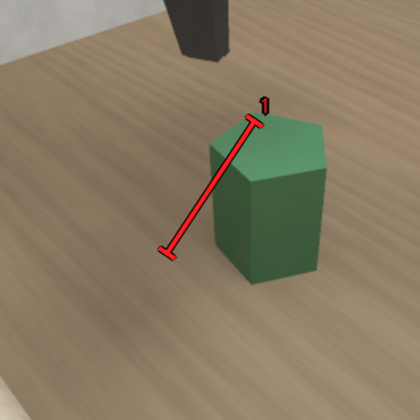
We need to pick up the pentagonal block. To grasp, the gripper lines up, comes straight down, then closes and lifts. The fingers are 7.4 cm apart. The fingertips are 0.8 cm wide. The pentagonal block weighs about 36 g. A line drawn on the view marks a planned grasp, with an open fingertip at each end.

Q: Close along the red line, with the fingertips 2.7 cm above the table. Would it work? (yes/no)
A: no
